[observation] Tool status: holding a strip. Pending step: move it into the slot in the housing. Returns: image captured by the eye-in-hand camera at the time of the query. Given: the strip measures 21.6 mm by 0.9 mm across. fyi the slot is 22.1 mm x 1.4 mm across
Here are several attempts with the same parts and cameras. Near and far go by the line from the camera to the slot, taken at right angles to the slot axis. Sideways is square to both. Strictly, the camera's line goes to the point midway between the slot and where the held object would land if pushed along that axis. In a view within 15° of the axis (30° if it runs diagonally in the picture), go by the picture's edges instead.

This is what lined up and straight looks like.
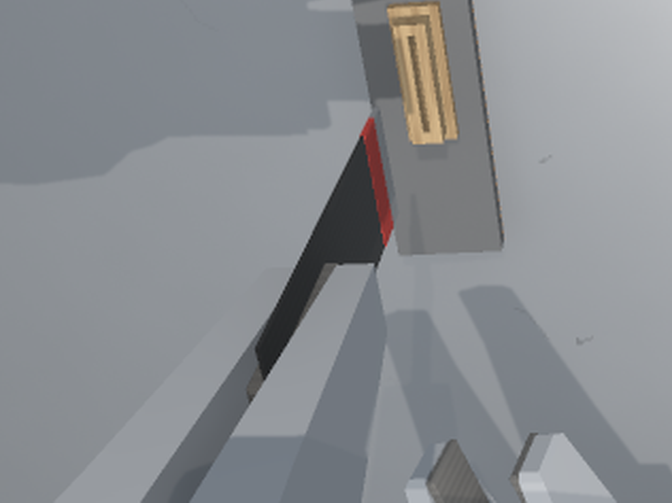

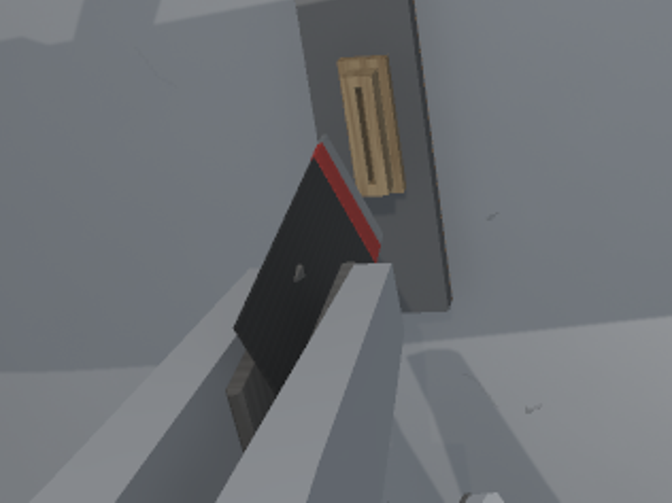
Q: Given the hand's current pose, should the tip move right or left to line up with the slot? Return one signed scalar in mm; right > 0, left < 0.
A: -6.0

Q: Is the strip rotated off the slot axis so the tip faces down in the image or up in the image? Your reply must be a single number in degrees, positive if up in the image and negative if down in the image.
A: -1
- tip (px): (352, 185)

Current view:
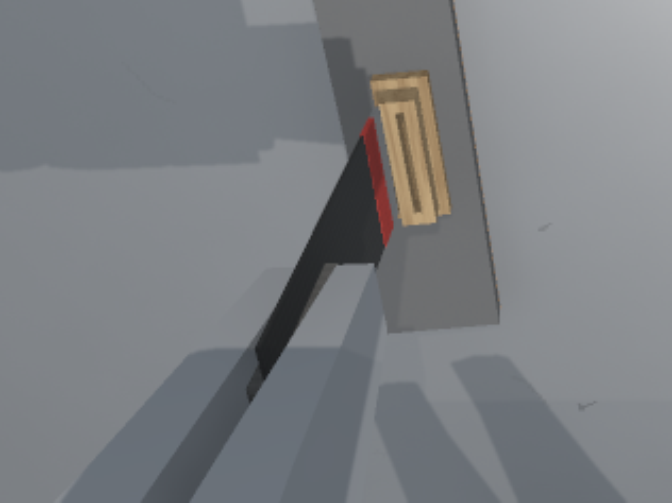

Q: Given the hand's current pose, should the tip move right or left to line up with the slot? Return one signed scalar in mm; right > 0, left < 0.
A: 4.0

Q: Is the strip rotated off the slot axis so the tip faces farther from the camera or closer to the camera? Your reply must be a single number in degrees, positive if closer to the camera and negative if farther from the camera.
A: -1
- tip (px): (386, 161)

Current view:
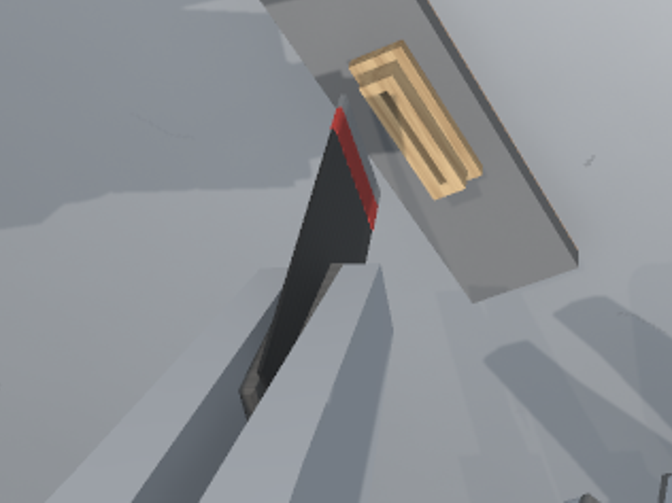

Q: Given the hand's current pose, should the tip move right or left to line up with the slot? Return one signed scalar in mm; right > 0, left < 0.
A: 8.6

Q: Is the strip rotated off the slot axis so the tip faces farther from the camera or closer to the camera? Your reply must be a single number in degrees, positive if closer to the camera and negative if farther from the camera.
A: -2
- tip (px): (361, 145)
